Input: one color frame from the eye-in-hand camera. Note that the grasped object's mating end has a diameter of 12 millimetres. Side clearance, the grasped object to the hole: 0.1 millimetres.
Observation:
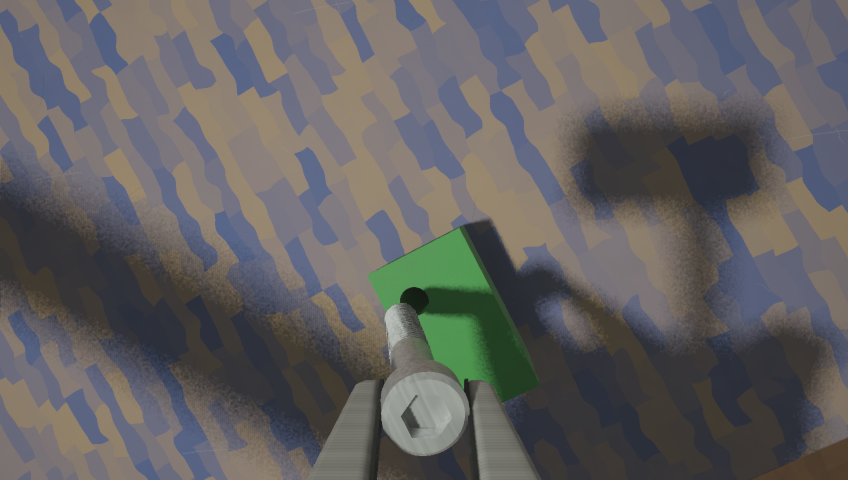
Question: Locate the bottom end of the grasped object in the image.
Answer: [400, 318]

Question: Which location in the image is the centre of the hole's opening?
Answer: [414, 301]

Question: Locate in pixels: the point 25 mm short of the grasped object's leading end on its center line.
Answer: [406, 341]

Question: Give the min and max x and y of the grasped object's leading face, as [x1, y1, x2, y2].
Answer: [384, 302, 416, 334]

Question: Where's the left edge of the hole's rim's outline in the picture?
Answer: [399, 301]

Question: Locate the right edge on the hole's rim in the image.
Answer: [428, 301]

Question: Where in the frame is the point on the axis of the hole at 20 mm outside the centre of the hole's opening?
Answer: [407, 311]

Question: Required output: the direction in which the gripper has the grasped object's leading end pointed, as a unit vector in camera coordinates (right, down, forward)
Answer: [-0.12, -0.12, 0.99]

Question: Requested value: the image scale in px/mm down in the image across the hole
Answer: 2.4

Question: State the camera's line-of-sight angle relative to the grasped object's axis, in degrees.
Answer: 17

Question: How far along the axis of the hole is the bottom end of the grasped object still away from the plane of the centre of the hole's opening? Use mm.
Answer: Can't tell exactly from nearly end-on: probably 14 to 35 mm. A side view would settle it.

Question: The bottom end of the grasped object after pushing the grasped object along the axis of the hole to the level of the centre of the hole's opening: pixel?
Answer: [412, 302]

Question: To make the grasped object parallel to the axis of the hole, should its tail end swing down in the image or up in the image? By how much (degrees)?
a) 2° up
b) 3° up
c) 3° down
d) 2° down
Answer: b

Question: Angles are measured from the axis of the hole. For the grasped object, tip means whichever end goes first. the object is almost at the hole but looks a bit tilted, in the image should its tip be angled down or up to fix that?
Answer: its tip should be angled down.

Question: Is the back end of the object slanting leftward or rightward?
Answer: It slants rightward.
